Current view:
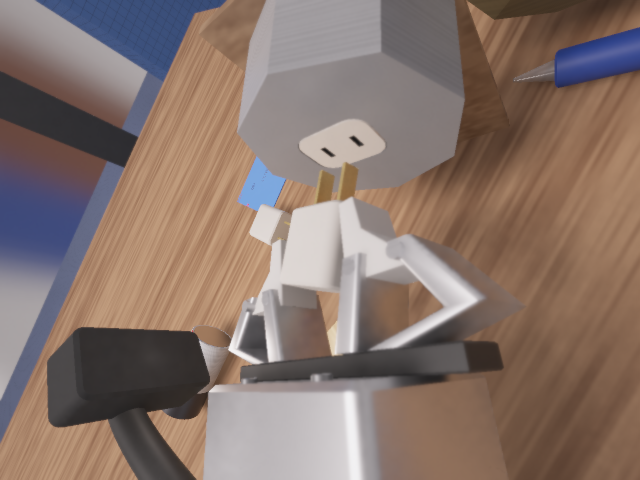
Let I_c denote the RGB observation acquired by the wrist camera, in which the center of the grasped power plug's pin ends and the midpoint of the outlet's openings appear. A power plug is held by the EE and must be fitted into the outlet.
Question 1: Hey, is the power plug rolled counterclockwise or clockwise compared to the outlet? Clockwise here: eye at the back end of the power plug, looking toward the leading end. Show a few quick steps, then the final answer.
Across its leading end, its midline runs from (332, 165) to (345, 172)
Matched to the outlet, that would run from (333, 165) to (343, 172)
So it's rolled about 12° counterclockwise
Answer: Counterclockwise
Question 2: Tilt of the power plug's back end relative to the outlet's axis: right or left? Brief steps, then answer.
Leading end at (338, 169)
30 mm back along its center line: (325, 249)
If it were straight, that would be at (336, 248)
The difference has a component of 11.1 px left
At about 2.93 px/mm, that's 11.1 / 2.93 = 3.8 mm
Its back end leans asin(3.8 / 30) = 7° that way, so its leading end points right
Answer: Left
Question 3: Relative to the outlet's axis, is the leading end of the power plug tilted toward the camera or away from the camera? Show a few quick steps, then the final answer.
If it were straight, the power plug would be seen about 60° from end-on
It's seen about 66° from end-on
Its back end leans 66 - 60 = 6° away from the camera, so its leading end points toward the camera
Answer: Toward
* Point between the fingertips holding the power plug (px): (325, 229)
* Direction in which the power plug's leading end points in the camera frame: [0.17, -0.97, 0.19]
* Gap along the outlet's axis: 8.6 mm
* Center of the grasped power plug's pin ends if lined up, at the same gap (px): (341, 167)
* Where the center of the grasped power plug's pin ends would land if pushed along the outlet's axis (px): (339, 148)
